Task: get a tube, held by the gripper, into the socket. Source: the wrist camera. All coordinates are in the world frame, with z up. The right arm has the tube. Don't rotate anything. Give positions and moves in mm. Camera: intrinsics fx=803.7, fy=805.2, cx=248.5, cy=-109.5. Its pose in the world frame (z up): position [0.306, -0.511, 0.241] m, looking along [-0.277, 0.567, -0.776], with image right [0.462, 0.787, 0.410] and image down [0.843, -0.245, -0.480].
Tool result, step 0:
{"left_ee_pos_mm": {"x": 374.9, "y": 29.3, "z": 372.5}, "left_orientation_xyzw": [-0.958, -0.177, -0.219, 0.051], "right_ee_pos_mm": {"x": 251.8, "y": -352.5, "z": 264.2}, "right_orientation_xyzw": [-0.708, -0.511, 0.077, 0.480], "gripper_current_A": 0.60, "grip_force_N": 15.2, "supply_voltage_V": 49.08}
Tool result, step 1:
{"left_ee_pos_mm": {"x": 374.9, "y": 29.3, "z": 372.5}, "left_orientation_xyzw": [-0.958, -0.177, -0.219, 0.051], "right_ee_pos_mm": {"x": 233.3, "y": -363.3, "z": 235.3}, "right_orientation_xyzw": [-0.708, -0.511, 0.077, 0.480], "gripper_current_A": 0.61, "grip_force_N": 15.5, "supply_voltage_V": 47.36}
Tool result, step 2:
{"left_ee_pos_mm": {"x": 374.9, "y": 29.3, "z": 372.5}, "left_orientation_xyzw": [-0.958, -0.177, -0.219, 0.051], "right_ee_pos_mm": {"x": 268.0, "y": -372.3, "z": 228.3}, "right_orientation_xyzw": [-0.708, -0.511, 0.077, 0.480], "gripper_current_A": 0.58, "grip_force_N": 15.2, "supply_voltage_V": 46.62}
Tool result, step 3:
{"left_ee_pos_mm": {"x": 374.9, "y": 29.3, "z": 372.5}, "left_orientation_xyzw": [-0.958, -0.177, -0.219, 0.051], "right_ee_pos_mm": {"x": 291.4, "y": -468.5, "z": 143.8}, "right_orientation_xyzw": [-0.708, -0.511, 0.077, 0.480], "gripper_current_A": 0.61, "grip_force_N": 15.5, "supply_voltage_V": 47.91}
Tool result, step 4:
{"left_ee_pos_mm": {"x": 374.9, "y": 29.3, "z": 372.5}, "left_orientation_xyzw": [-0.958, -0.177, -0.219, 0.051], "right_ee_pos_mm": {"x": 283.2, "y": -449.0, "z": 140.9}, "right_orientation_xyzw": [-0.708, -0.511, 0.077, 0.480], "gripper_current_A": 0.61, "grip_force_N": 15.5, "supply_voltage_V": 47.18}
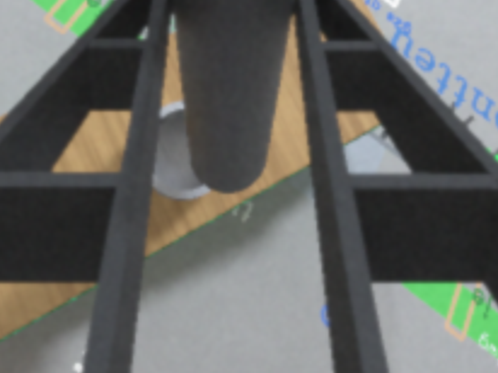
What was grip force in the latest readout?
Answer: 15.5 N
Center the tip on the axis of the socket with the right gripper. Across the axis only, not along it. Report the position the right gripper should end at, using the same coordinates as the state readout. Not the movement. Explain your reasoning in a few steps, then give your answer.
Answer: Now at {"x": 283.2, "y": -449.0, "z": 140.9}
Move by {"x": -5.9, "y": -6.1, "z": -2.0}
x: 283.2 - 5.9 = 277.3
y: -449.0 - 6.1 = -455.1
z: 140.9 - 2.0 = 138.9
Answer: {"x": 277.3, "y": -455.1, "z": 138.9}
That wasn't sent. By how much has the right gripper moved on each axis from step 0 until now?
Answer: {"x": 31.4, "y": -96.5, "z": -123.3}
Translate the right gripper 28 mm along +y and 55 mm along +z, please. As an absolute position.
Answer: {"x": 283.2, "y": -421.0, "z": 195.9}
